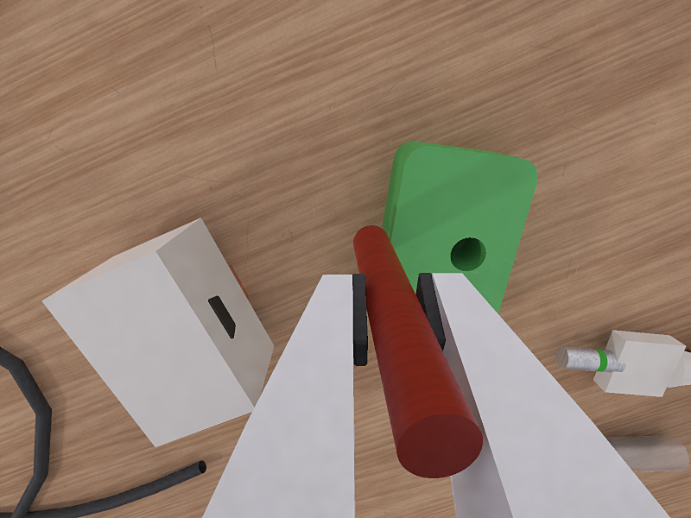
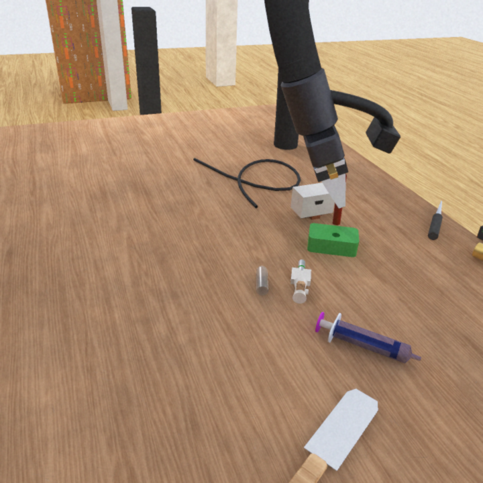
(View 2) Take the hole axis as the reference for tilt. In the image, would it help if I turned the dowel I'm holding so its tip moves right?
No
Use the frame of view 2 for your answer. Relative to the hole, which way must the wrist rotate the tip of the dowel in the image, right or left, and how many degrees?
Left, 1.8 degrees
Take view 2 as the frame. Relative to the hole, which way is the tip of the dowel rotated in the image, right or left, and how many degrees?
Right, 1.8 degrees
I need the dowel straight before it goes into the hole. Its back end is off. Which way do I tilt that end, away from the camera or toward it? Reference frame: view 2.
Away from the camera.
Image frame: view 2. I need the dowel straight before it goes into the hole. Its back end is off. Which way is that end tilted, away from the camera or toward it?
Toward the camera.
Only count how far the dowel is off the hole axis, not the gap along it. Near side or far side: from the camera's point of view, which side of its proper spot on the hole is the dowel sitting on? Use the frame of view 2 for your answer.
Far side
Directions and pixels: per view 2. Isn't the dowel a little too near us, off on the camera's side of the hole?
No
